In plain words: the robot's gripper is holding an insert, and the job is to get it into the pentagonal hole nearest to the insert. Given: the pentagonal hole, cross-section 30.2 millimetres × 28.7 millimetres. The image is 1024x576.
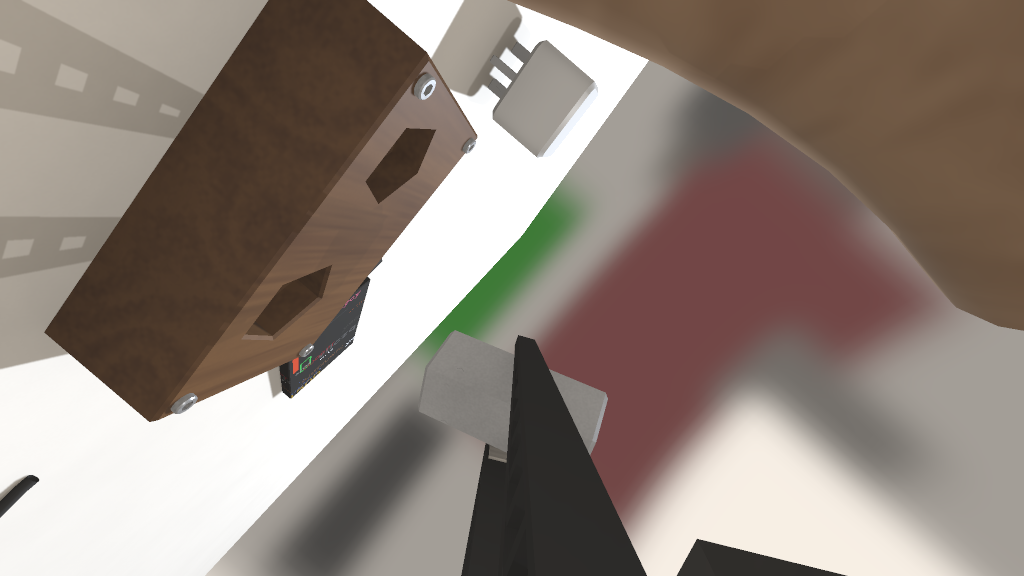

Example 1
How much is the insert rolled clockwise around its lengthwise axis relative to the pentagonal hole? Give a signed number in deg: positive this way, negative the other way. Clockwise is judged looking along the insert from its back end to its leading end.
-19.5
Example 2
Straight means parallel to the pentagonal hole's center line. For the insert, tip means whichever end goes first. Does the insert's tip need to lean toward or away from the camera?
It needs to lean toward the camera.
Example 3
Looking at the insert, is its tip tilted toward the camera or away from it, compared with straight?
away
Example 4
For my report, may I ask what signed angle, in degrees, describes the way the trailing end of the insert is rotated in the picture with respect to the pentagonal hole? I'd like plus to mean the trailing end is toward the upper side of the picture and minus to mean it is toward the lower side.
+14.7°
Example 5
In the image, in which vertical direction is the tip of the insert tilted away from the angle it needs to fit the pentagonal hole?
Down
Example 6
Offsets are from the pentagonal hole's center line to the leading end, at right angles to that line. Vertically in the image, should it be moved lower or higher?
Lower
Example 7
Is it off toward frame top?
Yes
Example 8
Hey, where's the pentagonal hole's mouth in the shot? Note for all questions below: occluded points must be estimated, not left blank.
[292, 305]
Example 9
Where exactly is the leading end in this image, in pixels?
[438, 369]
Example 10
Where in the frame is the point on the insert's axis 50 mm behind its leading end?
[586, 434]
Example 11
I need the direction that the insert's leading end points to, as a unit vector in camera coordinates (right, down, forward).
[-0.92, -0.35, 0.20]
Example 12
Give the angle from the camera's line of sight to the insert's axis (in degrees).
73.3°
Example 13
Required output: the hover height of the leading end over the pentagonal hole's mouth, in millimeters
46.9 mm
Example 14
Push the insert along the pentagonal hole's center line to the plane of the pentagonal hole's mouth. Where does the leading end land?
[326, 273]
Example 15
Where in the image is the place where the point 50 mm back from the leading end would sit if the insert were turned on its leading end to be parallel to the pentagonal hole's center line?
[556, 470]
